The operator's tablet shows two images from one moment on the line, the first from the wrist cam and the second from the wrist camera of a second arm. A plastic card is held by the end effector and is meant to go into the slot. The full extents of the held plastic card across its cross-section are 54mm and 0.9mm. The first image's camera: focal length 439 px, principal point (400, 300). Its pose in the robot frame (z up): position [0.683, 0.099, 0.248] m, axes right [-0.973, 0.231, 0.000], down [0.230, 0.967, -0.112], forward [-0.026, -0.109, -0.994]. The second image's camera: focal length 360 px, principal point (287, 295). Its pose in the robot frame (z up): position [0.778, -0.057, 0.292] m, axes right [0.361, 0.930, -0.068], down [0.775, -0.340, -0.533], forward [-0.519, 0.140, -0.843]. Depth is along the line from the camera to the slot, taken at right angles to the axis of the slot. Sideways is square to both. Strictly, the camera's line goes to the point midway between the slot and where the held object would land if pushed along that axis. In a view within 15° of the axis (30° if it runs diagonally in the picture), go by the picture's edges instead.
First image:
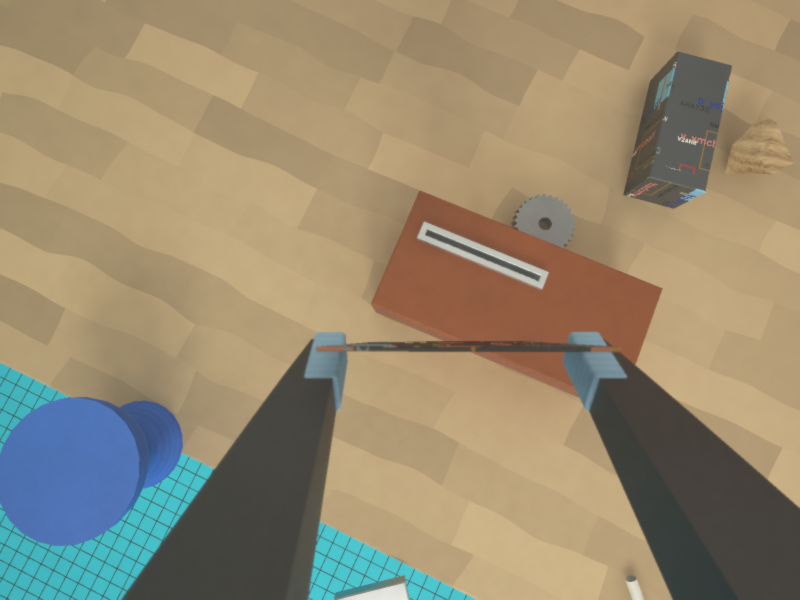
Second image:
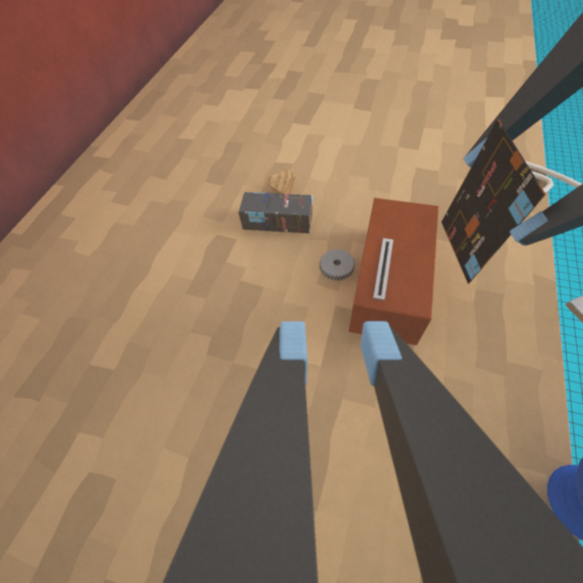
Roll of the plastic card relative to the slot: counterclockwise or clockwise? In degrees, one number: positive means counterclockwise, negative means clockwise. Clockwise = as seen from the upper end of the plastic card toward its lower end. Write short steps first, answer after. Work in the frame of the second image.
Across its lower end, its midline runs from (442, 223) to (467, 282)
Matched to the slot, that would run from (455, 223) to (452, 281)
So it's rolled about 23° counterclockwise
Final answer: 23

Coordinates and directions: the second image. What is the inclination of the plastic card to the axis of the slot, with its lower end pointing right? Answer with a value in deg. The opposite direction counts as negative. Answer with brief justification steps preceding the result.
Lower end at (454, 251)
50 mm back along its center line: (486, 203)
If it were straight, that would be at (481, 198)
The difference has a component of 6.8 px right
At about 1.83 px/mm, that's 6.8 / 1.83 = 3.7 mm
Its upper end leans asin(3.7 / 50) = 4° that way, so its lower end points left
Final answer: -4

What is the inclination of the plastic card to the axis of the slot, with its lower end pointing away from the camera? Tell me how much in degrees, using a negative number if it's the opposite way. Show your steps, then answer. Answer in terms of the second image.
If it were straight, the plastic card would be seen about 43° from end-on
It's seen about 41° from end-on
Its upper end leans 43 - 41 = 2° toward the camera, so its lower end points away from the camera
Final answer: 2

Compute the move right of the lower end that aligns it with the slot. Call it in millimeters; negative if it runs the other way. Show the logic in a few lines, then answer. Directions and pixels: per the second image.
Lower end at (454, 251), slot at (383, 267)
Gap along the axis ≈ 33.2 mm
Pushed straight in, it lands at (440, 278)
Its miss has a component of 57.2 px right
Scale that way ≈ 1.3 px/mm
Offset = 57.2 / 1.3 = 44.0 mm
Final answer: -44.0
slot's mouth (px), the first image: (482, 254)
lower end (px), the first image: (451, 342)
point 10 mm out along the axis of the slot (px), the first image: (486, 250)
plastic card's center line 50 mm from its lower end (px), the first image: (456, 345)
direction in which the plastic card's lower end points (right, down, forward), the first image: [0.09, 0.08, 0.99]
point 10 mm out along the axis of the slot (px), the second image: (385, 259)
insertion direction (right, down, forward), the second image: [0.07, 0.53, 0.84]
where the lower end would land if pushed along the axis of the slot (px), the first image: (442, 343)

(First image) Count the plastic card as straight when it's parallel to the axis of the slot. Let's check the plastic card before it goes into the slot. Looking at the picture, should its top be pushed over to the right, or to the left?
Right
